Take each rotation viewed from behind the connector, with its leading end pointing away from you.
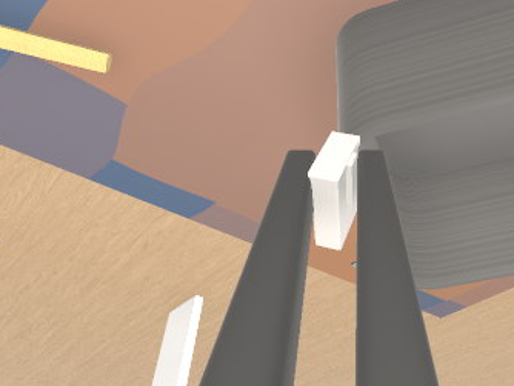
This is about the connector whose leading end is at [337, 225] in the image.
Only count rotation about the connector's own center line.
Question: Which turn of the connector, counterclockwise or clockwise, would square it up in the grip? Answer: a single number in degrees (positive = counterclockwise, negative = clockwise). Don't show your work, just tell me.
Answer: 16
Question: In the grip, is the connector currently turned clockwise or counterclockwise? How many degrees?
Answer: clockwise, 16°
